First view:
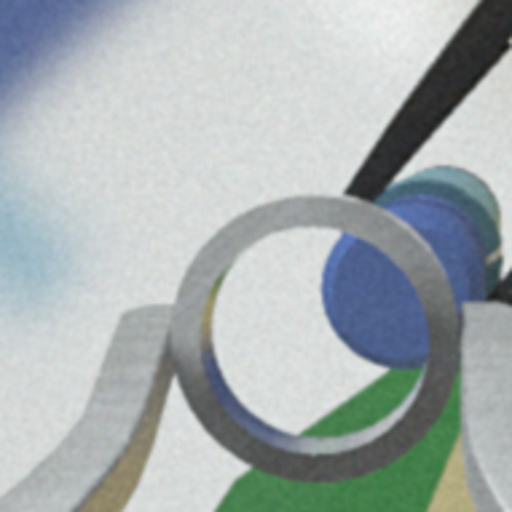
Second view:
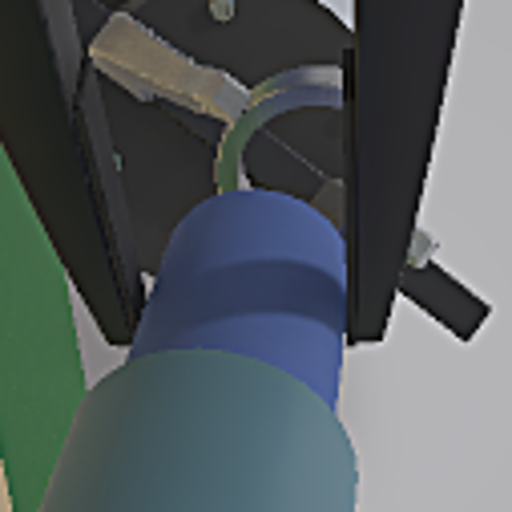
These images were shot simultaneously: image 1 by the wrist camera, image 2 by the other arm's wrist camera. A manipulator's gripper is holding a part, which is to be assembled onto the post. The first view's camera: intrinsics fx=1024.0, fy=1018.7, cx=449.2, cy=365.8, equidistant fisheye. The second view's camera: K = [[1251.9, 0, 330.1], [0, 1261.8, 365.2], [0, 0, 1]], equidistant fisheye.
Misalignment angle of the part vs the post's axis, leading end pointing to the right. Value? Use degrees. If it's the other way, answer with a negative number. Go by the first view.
-3
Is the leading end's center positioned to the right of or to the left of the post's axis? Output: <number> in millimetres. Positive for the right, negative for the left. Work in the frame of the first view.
-5.9
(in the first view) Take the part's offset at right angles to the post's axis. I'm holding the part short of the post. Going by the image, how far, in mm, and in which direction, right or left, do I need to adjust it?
5.9 mm, right
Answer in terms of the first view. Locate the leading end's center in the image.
(319, 332)
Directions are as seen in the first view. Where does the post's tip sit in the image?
(400, 292)
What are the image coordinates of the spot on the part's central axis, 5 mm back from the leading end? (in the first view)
(313, 341)
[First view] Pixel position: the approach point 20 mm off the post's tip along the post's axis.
(385, 317)
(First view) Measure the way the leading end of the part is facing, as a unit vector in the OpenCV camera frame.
[0.00, -0.21, 0.98]
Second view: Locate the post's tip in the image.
(260, 264)
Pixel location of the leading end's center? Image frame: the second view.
(318, 179)
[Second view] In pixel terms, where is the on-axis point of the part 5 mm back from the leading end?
(320, 162)
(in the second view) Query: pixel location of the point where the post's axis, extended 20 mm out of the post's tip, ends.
(278, 188)
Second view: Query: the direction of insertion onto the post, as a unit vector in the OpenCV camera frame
[-0.08, 0.58, -0.81]
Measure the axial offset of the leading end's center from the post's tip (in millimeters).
30.6
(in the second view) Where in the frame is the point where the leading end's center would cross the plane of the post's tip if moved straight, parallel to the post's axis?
(297, 292)
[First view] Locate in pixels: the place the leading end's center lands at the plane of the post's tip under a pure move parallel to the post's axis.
(357, 291)
